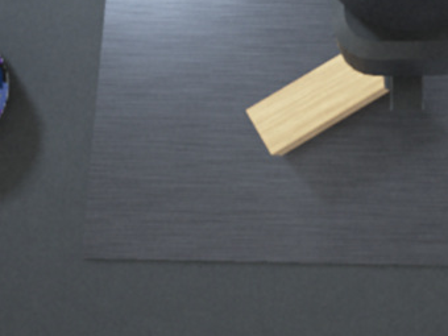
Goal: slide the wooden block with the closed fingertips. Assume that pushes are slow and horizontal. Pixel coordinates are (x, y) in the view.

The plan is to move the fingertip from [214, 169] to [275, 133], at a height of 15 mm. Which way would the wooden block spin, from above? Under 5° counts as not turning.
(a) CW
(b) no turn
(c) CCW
b
